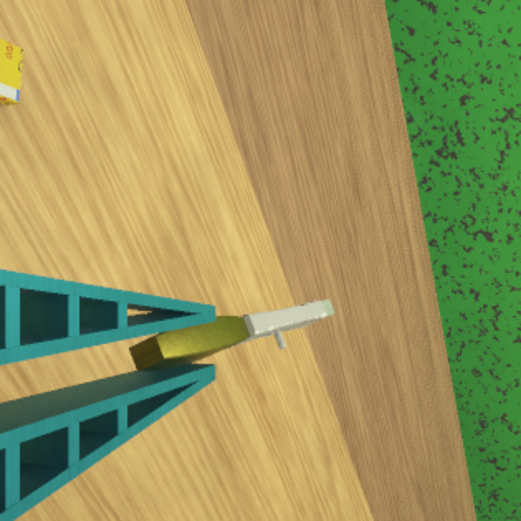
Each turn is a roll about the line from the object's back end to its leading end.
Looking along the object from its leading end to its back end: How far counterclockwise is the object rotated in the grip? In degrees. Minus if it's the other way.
-24
